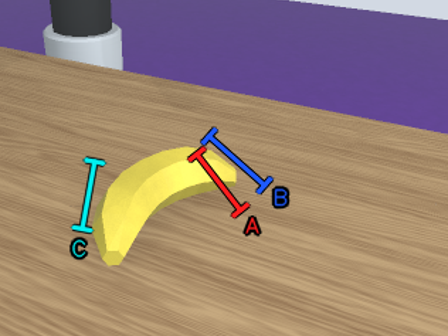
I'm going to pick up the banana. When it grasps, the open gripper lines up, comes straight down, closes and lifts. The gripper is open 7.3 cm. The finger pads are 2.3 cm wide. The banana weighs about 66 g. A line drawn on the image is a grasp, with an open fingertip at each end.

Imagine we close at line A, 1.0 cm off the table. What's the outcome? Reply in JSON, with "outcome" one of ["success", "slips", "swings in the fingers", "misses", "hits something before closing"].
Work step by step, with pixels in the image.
Open fingertips: (196, 154) and (240, 210)
Way in: clear.
The fingers overlap it by 1.7 cm from their tips.
Width at the pads: 3.1 cm
Once gripped, the pads press on it about 10° from head-on.
Weight: about 66 g
Center of mass: (157, 189), 4.5 cm horizontally from the middle of where it's gripped
The pads can hold that.
Answer: {"outcome": "success"}
